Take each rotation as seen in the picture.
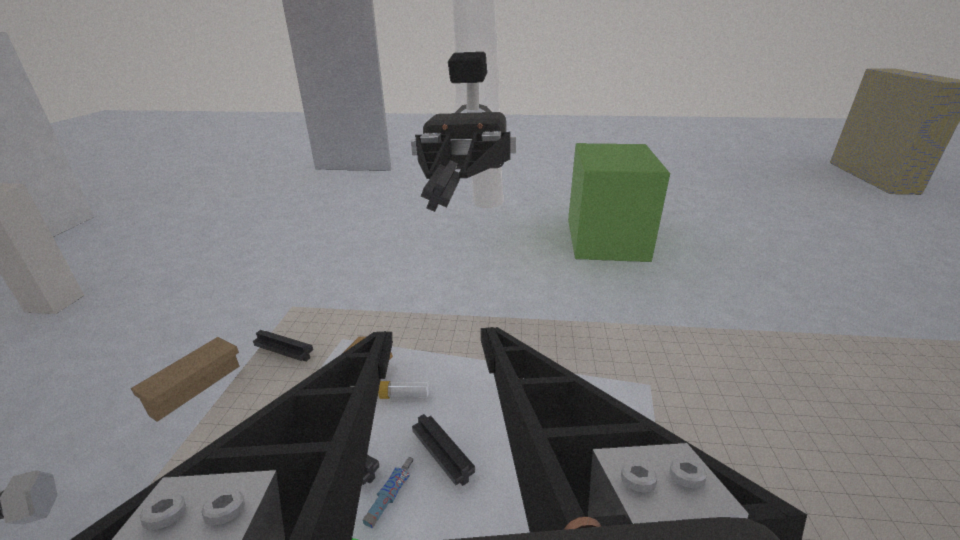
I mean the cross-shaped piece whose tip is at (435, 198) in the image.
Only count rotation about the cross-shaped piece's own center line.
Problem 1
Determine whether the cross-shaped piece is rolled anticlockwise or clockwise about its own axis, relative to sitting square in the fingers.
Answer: clockwise
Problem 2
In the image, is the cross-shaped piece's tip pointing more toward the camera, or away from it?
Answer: toward
